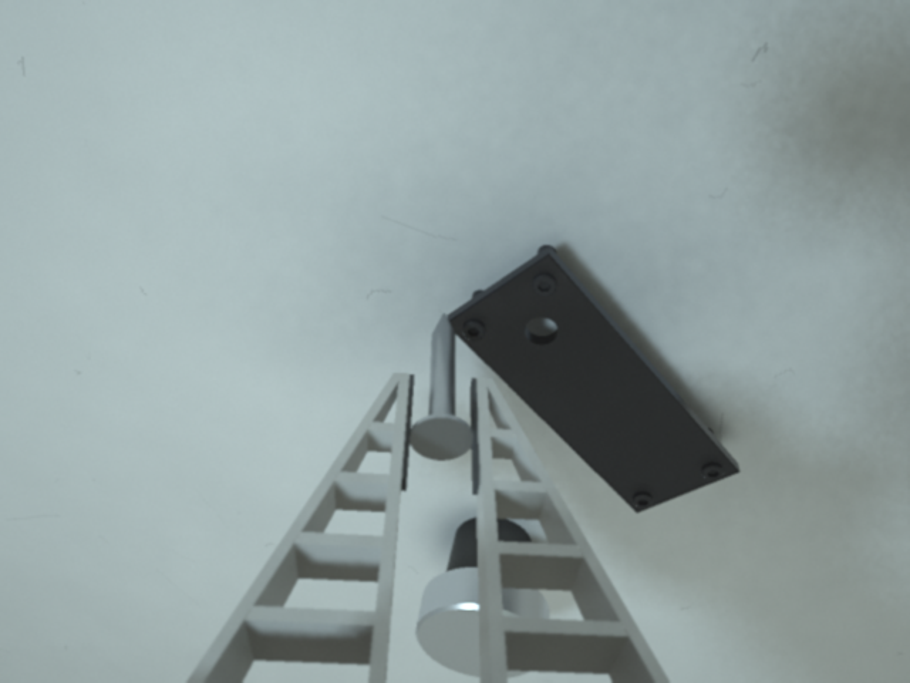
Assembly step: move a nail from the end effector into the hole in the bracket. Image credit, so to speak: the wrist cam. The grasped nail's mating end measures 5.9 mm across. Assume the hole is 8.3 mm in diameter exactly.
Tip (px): (444, 314)
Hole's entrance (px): (541, 331)
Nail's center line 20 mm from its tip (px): (442, 367)
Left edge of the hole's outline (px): (524, 328)
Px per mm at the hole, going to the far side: 3.3
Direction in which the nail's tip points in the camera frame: [0.00, -0.64, 0.77]
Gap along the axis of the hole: 0 mm
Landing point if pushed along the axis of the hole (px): (444, 314)
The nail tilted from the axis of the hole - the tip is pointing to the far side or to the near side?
Near side
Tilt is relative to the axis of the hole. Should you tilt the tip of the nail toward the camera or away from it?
away
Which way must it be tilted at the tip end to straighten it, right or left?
right
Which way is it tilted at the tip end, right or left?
left
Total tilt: 8.7°
